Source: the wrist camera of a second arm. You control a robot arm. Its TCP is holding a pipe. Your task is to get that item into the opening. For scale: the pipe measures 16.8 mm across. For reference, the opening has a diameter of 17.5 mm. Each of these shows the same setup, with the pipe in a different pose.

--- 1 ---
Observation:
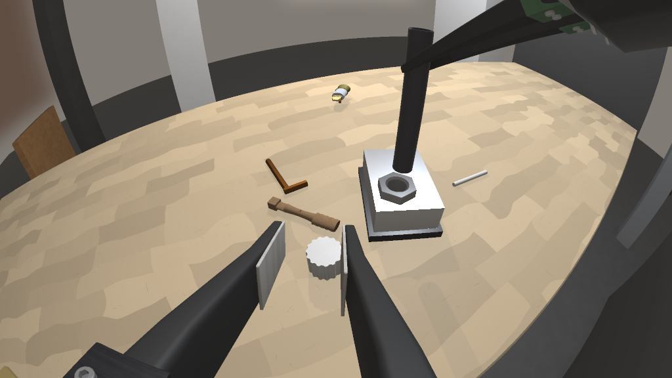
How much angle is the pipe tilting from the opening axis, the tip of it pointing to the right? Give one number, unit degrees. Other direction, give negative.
-0.8
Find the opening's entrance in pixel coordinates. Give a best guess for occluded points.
(397,184)

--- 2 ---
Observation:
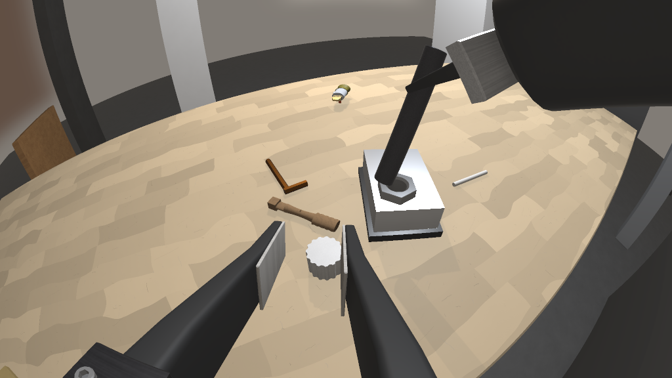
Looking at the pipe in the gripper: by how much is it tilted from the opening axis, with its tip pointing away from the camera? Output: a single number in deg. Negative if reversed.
-13.3
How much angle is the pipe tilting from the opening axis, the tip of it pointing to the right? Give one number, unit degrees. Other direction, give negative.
-14.7
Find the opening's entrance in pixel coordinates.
(397,184)

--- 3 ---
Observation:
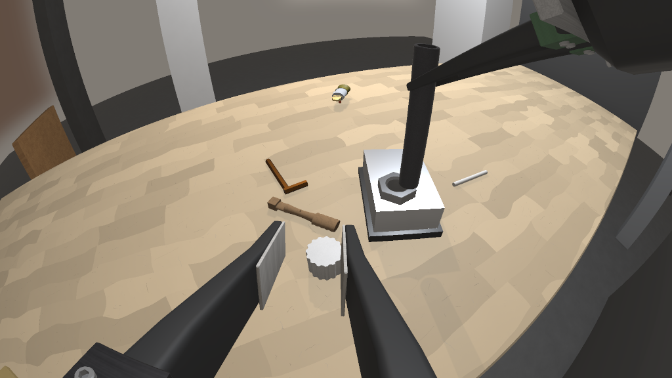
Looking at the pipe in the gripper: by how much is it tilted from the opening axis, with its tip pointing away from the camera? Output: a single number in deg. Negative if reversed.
0.5
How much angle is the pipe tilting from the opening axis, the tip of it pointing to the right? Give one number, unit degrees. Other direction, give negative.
0.6
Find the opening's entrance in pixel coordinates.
(397,184)
